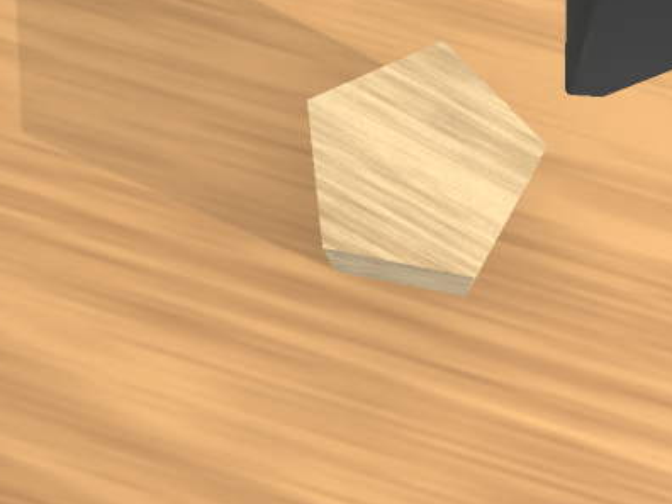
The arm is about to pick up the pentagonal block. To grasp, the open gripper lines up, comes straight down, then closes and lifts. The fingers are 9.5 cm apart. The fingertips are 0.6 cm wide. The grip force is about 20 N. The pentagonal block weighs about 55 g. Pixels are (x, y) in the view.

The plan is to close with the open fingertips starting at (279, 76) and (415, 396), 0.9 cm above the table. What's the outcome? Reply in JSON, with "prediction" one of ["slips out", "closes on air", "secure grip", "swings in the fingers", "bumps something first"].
{"prediction": "secure grip"}
